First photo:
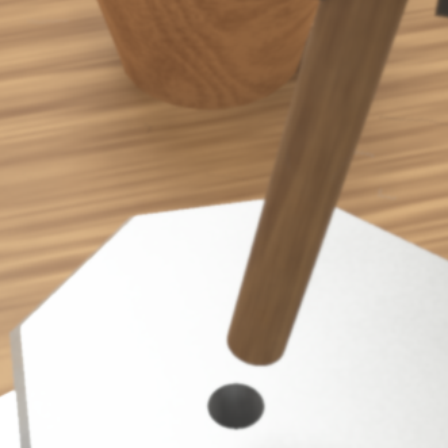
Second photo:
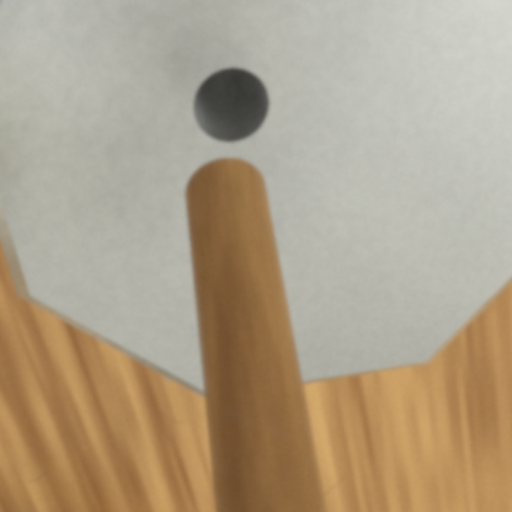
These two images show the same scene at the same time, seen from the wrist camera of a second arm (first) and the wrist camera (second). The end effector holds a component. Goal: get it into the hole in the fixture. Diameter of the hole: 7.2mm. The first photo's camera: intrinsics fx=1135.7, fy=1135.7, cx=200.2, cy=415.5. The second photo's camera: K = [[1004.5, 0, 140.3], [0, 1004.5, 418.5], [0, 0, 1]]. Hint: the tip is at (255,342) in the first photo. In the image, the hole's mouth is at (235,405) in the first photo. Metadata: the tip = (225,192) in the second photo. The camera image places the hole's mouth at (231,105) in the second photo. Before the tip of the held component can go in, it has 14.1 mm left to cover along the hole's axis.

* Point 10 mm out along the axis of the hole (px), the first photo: (236,355)
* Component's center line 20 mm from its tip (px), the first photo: (296,211)
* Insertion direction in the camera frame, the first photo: [0.02, 0.58, 0.82]
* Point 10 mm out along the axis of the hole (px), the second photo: (240,148)
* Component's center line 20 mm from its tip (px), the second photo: (249,358)
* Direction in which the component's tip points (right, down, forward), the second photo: [-0.03, -0.75, 0.66]
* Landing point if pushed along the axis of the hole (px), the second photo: (214,128)
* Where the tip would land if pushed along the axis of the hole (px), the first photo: (253,416)

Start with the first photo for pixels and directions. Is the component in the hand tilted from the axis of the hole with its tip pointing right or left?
Left

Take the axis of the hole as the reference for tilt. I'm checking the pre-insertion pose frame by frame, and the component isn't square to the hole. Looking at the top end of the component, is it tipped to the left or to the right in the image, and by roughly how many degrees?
To the right, about 10°

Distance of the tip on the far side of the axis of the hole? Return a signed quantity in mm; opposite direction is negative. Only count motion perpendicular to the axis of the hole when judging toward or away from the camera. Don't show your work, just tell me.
-1

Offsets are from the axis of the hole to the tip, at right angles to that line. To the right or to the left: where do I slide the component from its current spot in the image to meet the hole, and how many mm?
To the left, 2 mm

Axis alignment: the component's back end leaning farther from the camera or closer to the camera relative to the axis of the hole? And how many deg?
1° farther

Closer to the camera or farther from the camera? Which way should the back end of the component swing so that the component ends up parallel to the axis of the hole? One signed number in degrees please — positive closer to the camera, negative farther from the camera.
1

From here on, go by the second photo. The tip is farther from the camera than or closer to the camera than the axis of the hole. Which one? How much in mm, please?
2 mm farther

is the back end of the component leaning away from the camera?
yes

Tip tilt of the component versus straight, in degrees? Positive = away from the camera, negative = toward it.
-10°
